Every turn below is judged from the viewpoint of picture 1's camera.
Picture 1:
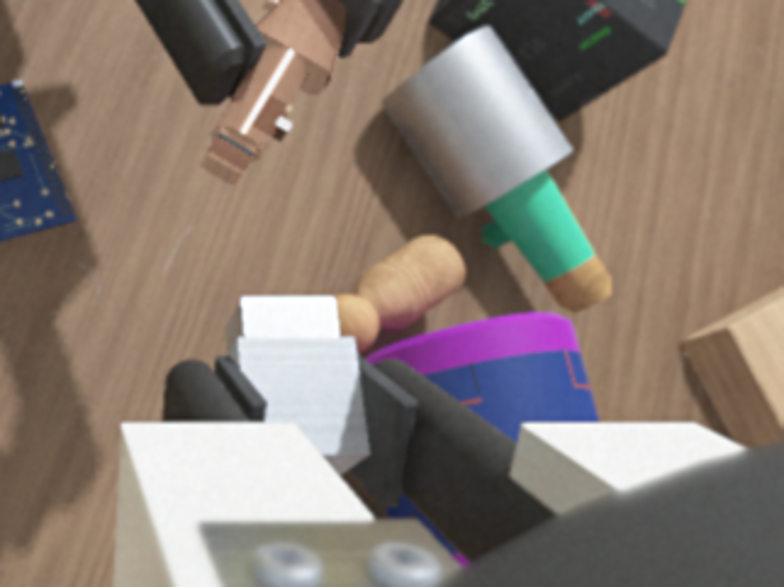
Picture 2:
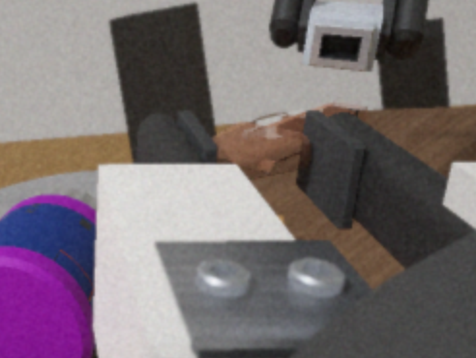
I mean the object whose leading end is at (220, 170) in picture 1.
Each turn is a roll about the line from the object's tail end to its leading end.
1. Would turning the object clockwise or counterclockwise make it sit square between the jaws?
Counterclockwise
